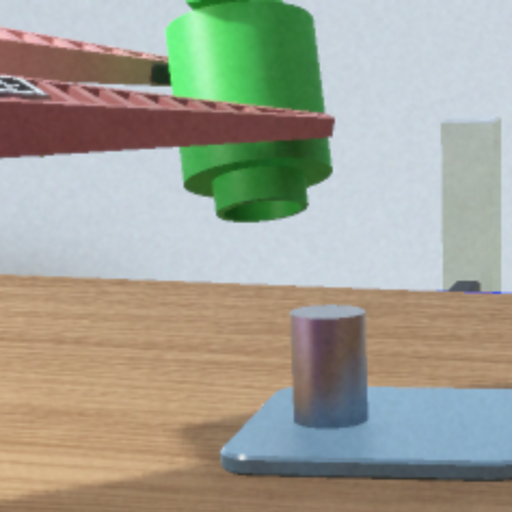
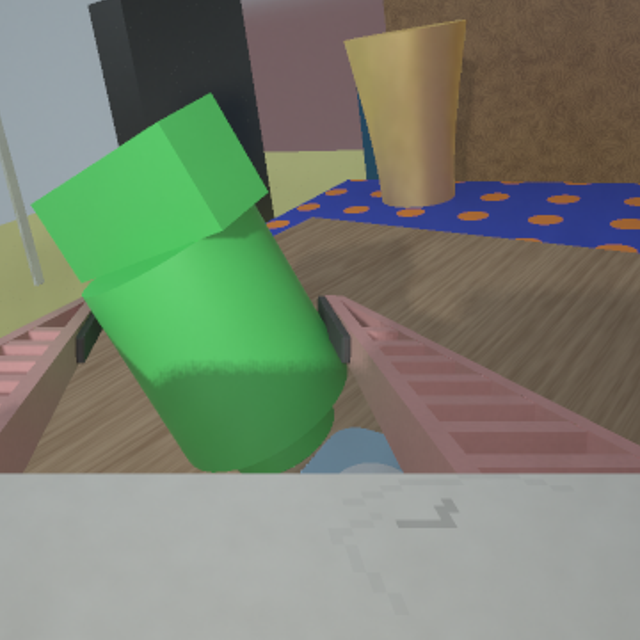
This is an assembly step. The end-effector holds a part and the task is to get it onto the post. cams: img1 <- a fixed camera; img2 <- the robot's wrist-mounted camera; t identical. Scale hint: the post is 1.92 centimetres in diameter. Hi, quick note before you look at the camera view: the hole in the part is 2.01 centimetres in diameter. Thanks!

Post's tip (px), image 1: [327, 311]
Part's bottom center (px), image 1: [262, 211]
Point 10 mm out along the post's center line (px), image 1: [326, 272]
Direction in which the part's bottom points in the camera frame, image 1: [0.13, 0.99, -0.06]
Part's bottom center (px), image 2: [284, 435]
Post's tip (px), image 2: [372, 491]
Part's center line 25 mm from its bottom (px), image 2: [224, 338]
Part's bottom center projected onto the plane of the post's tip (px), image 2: [300, 529]
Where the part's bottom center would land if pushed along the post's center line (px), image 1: [266, 304]
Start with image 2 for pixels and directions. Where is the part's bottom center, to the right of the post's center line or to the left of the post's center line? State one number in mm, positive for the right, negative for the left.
-17.2
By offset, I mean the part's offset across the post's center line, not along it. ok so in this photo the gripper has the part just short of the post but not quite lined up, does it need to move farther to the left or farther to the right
farther to the right
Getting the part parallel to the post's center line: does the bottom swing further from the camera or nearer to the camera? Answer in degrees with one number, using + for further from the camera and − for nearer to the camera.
3
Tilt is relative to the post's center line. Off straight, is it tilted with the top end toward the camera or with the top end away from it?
Top away
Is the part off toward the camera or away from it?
toward
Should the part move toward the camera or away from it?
away
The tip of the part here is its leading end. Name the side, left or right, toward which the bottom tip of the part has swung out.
right
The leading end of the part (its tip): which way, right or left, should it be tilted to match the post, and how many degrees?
Left, 21°
